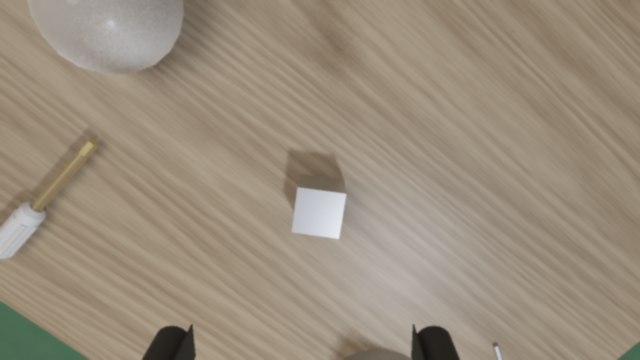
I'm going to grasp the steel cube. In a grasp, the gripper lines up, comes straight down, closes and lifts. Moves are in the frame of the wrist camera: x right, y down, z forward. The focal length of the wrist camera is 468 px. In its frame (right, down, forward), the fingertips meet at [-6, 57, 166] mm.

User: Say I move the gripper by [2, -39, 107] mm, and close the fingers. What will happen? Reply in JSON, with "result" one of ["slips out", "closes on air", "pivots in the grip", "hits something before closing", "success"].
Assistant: {"result": "success"}

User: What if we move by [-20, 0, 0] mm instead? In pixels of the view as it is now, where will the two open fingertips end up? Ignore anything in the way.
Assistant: [138, 340] and [355, 340]

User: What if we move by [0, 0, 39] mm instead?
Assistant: [218, 309] and [394, 309]
